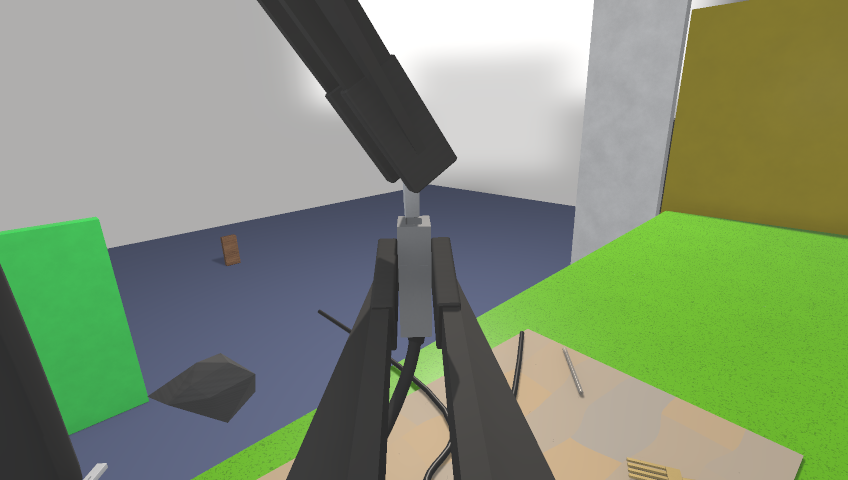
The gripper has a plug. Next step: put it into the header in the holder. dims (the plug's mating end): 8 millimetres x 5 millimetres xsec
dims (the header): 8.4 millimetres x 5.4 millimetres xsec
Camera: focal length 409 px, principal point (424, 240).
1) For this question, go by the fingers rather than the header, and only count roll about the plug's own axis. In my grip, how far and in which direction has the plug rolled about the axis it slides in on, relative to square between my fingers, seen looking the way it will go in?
22° clockwise

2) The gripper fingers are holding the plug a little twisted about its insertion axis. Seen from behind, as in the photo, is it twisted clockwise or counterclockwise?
Clockwise

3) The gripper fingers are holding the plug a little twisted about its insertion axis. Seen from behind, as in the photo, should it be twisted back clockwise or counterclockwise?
Counterclockwise

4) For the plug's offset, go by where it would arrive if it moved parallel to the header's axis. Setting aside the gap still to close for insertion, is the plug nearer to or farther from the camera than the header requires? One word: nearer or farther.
farther

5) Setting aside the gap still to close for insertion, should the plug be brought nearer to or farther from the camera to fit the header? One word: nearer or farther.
nearer

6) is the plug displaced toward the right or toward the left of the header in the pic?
toward the left

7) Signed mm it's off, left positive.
1 mm

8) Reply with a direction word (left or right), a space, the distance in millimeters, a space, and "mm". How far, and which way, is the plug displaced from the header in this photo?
left 1 mm

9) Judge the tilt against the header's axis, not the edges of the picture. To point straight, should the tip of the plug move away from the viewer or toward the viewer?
toward

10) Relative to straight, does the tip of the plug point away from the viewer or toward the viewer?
away

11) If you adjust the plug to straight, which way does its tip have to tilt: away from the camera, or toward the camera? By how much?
Toward the camera, 28 degrees
